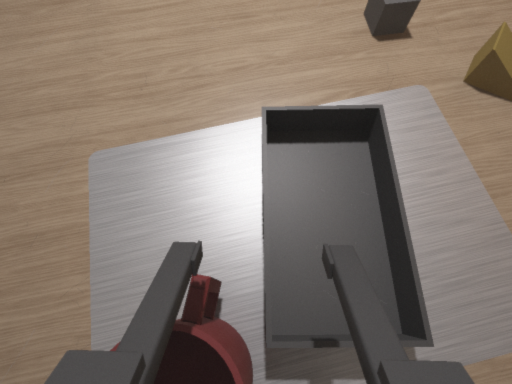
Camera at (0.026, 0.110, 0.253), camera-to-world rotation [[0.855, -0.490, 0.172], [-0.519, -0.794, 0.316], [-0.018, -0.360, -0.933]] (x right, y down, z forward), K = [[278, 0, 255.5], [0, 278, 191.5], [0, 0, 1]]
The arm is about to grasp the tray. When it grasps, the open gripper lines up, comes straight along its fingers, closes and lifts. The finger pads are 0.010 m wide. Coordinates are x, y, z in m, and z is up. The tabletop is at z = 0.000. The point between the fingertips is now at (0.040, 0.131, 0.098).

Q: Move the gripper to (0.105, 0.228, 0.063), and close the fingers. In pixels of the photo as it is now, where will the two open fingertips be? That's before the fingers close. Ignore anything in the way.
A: (227, 112) and (308, 113)

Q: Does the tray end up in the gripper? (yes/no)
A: no
